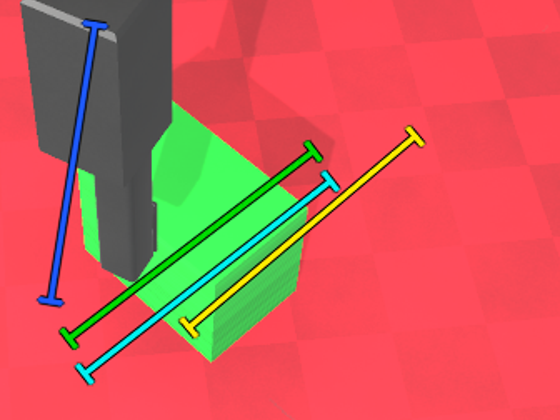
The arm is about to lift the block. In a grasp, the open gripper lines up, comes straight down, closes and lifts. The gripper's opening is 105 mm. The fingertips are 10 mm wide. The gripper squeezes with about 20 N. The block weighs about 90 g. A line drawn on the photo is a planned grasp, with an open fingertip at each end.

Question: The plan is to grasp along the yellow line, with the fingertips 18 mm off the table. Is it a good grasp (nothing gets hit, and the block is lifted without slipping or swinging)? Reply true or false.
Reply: false
